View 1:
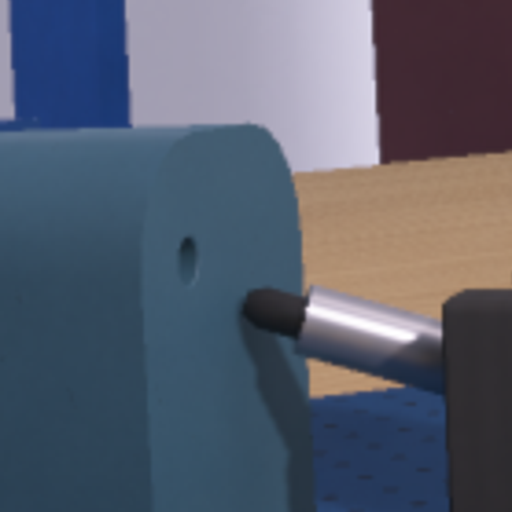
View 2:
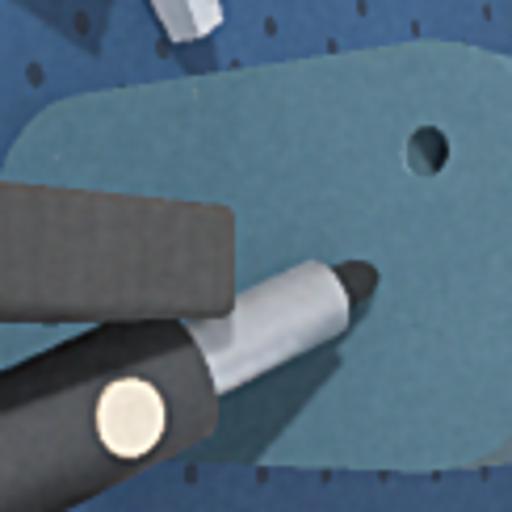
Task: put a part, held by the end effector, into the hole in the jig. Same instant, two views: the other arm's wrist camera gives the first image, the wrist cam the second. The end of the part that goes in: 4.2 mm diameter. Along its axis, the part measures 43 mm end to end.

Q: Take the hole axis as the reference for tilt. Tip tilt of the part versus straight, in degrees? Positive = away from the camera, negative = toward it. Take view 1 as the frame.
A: -26°
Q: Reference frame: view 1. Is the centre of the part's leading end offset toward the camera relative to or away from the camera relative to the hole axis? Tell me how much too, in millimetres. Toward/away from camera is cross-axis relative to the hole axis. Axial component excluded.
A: Away, 11.1 mm
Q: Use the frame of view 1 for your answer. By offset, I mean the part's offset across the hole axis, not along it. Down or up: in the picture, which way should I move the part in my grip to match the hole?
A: up
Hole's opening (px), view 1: (189, 261)
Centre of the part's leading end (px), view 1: (244, 302)
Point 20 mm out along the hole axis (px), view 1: (398, 261)
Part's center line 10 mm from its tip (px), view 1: (345, 330)
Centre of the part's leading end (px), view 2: (370, 273)
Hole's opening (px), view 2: (425, 152)
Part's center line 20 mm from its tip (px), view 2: (193, 361)
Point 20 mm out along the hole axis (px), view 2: (293, 126)
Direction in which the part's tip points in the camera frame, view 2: [0.81, -0.37, 0.46]
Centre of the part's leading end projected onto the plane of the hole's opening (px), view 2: (374, 274)
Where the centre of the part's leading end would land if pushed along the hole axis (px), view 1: (237, 302)
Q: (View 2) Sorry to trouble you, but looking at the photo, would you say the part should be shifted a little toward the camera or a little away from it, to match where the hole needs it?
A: toward
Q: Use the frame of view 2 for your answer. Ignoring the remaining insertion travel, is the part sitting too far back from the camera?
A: Yes.
